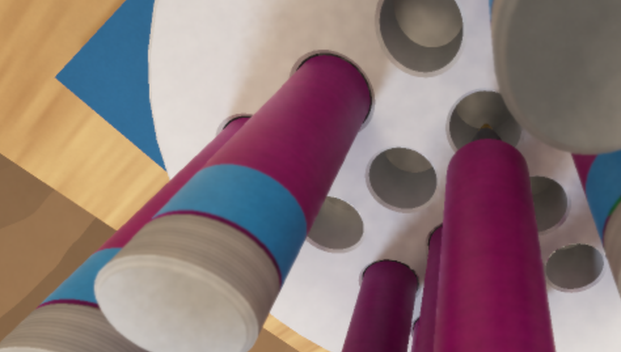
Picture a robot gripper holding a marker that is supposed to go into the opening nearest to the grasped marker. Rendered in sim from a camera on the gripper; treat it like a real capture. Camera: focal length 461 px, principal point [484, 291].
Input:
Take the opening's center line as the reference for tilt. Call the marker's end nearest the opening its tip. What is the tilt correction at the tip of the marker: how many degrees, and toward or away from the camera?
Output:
5° away from the camera
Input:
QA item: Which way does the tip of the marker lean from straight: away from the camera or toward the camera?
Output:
The tip leans 5° toward the camera.
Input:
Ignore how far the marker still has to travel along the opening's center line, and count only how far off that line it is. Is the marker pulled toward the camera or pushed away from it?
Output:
pulled
